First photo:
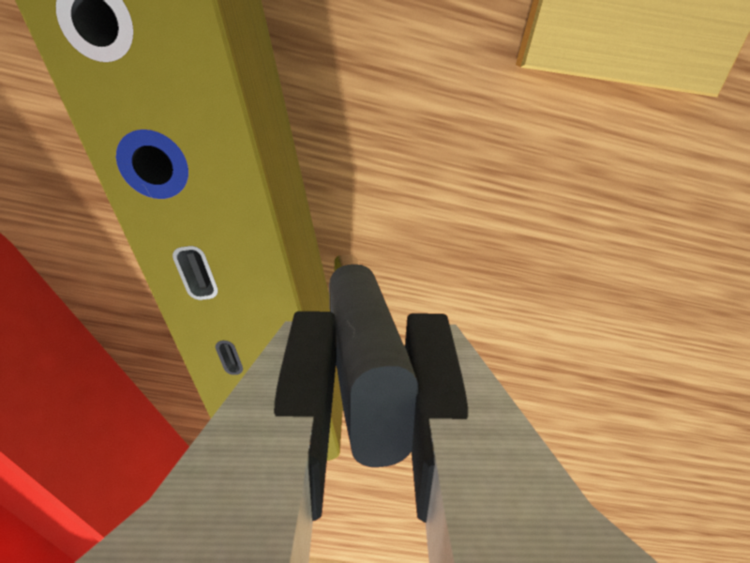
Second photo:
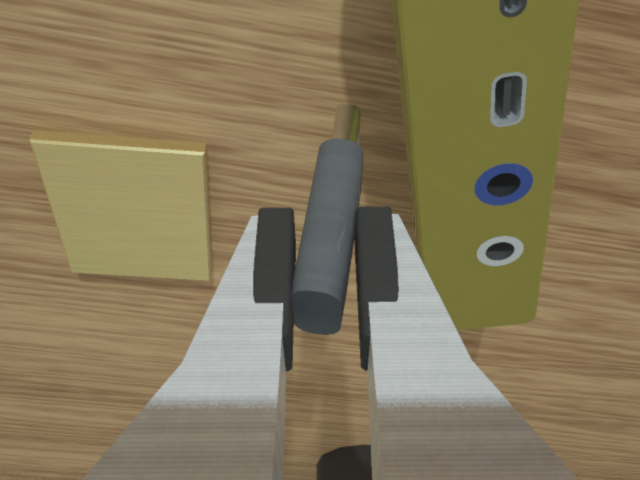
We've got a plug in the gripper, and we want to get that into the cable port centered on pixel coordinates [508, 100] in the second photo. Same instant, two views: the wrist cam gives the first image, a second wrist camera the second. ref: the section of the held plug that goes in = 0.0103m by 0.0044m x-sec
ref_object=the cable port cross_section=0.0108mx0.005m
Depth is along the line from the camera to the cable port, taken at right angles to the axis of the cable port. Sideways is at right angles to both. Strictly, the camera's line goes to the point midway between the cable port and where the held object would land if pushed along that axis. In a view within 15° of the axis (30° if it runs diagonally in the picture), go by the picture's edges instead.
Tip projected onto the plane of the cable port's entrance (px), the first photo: (346, 268)
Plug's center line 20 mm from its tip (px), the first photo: (359, 331)
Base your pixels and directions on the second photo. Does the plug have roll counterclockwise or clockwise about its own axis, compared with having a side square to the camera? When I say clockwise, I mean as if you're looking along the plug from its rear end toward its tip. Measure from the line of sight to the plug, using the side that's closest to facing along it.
Counterclockwise
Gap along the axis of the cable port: 4.2 mm
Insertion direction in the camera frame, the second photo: [0.00, -0.75, 0.67]
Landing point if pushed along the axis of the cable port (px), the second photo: (347, 110)
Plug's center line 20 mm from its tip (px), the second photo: (334, 208)
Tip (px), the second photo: (348, 123)
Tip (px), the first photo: (345, 279)
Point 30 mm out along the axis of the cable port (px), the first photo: (129, 378)
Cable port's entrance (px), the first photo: (195, 273)
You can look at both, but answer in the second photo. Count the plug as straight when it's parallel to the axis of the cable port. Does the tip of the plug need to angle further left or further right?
Further left
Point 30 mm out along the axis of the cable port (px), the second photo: (547, 214)
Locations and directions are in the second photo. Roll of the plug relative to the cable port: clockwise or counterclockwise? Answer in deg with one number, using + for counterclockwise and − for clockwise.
-10
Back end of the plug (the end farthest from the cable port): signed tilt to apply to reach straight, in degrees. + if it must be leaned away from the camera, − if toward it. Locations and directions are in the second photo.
-5°
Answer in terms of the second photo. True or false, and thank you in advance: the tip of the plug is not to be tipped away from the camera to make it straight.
False
